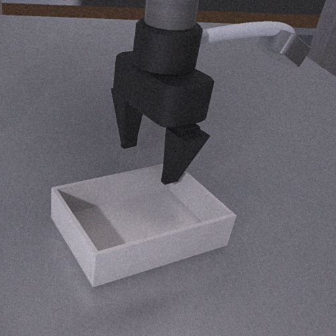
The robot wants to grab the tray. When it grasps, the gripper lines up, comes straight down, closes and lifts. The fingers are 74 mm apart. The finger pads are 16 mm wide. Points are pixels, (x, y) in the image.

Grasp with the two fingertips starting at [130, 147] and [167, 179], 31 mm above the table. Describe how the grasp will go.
It's held firmly, and lifts cleanly.
